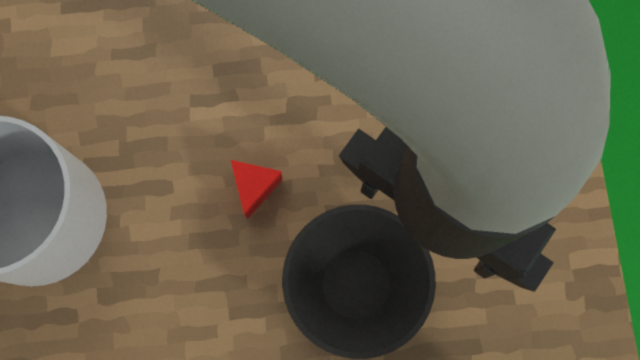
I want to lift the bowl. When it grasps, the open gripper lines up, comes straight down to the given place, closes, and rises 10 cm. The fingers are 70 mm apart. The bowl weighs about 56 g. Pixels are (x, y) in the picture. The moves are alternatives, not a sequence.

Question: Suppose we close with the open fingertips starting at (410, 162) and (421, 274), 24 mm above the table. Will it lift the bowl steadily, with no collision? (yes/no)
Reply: no

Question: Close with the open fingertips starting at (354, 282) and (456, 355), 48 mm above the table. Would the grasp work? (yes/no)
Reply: no
